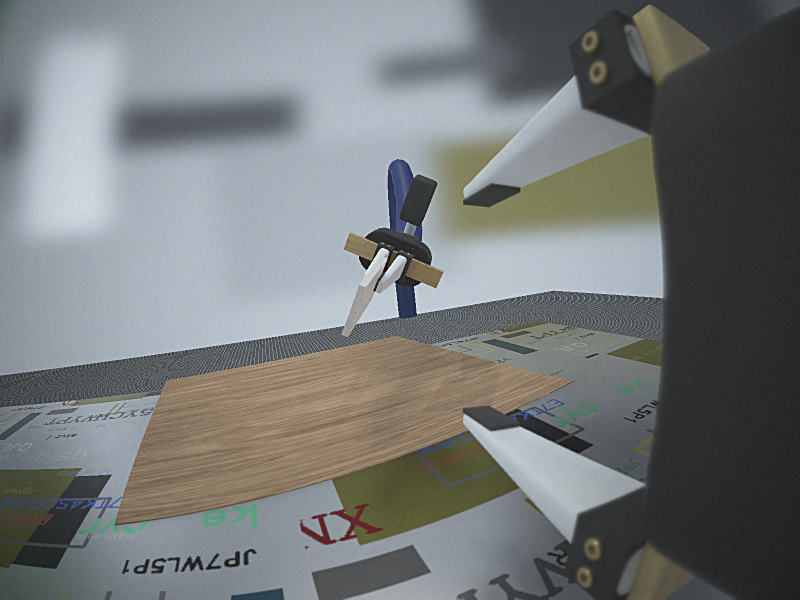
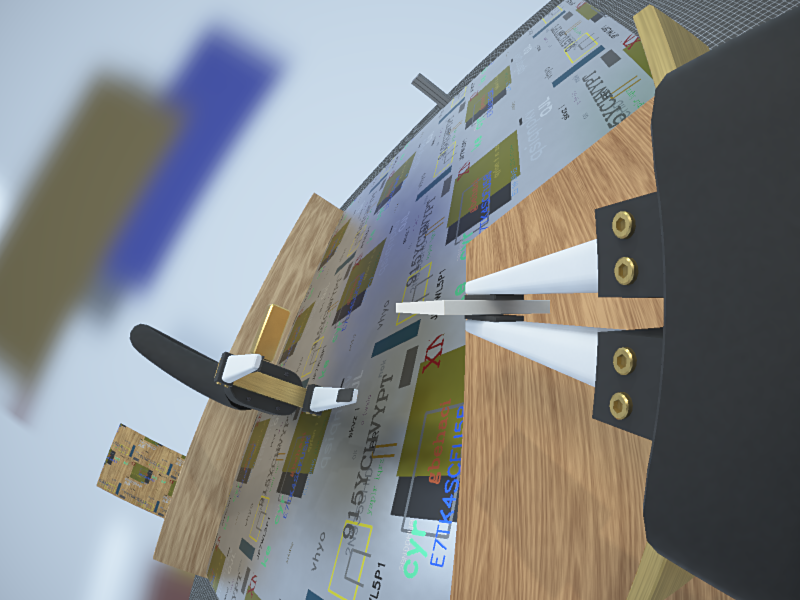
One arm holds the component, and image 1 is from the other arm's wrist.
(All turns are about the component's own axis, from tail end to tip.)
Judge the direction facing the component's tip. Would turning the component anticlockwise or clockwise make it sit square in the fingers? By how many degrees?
0°

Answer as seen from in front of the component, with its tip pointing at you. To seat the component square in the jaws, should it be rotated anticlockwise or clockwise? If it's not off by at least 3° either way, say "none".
none
